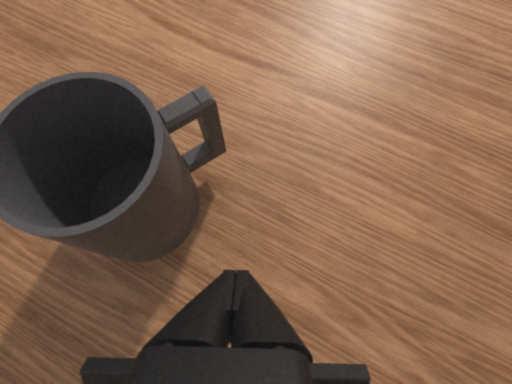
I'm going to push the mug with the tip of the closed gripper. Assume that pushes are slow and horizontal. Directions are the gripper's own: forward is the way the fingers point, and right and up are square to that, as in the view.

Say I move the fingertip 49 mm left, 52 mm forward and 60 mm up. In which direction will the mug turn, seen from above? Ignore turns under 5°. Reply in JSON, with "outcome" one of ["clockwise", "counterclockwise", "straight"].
{"outcome": "counterclockwise"}

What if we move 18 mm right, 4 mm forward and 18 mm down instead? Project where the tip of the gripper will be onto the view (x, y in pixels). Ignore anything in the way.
(273, 310)

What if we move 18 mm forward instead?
(239, 262)

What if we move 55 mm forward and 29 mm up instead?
(243, 184)

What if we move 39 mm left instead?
(152, 283)
